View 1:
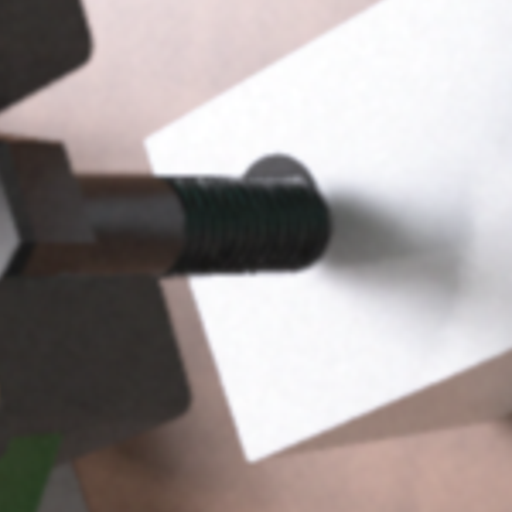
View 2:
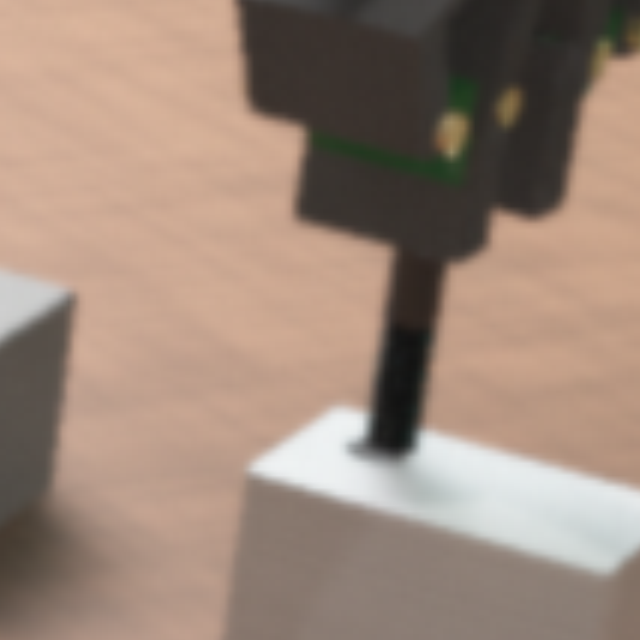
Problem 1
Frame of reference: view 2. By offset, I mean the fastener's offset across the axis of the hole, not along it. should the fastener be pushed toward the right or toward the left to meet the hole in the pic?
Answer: toward the left

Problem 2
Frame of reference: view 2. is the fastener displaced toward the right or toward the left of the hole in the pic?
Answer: toward the right

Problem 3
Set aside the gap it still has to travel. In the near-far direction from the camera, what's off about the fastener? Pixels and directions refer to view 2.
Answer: It's too near the camera.
